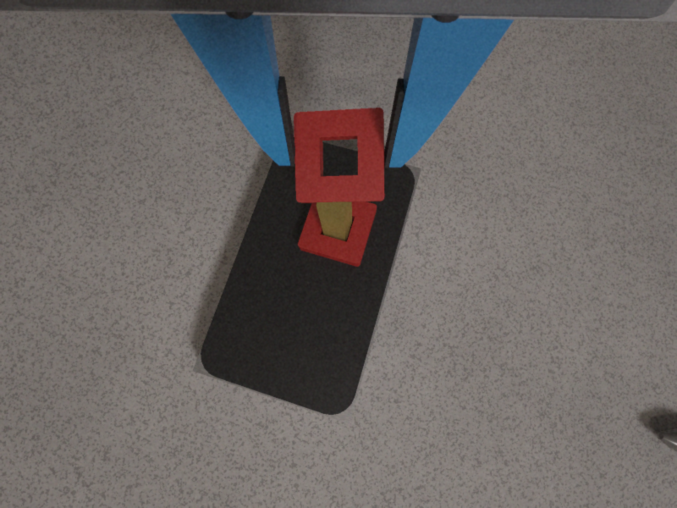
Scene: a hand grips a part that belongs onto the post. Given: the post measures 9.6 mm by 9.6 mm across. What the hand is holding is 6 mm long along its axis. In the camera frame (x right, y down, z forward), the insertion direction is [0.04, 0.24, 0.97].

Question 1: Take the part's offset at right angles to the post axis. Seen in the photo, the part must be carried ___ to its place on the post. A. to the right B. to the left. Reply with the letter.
B
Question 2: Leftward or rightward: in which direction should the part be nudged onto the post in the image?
Leftward
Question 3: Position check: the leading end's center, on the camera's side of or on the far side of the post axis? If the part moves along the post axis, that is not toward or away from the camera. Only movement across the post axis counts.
far side
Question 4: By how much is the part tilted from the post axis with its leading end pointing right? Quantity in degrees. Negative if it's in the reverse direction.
8
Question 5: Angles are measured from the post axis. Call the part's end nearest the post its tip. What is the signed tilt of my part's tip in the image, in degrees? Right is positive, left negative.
8°
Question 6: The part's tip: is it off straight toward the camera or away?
Away, by 20°.
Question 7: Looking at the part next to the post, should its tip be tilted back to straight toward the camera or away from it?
Its tip should be tilted back toward the camera.
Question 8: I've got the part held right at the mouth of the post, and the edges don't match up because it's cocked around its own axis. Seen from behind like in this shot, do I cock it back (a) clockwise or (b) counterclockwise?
a
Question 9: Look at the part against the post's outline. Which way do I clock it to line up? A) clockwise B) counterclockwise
A
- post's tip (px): (333,196)
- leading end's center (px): (341,158)
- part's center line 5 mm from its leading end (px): (338,156)
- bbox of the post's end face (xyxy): [316, 179, 351, 212]
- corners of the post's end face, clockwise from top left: (324,179), (351,187), (343,212), (316,205)
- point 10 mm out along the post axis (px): (332,183)
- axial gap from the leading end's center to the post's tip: 11 mm
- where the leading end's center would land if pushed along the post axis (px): (342,174)
